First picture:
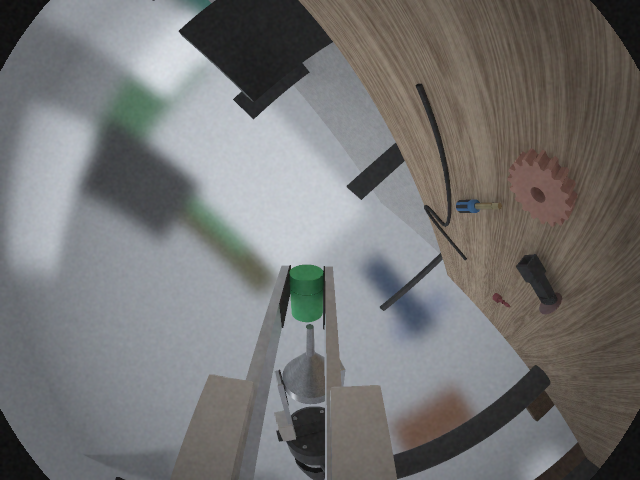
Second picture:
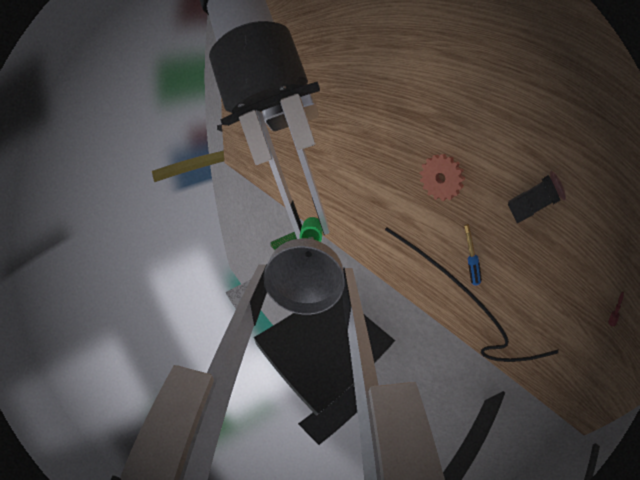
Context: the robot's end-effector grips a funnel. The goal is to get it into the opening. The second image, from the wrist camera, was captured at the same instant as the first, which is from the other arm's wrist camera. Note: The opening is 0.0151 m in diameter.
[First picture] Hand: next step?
It's lined up and straight, so guide it straight in.
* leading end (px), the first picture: (309, 326)
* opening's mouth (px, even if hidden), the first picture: (307, 312)
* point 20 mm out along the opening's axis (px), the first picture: (307, 335)
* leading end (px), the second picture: (311, 239)
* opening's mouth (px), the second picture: (310, 237)
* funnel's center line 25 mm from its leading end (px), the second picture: (308, 253)
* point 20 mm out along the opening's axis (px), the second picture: (308, 247)
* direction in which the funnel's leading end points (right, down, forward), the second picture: [0.03, -0.38, 0.93]
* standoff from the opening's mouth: 10.2 mm
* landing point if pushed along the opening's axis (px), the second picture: (311, 235)
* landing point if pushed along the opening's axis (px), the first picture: (309, 314)
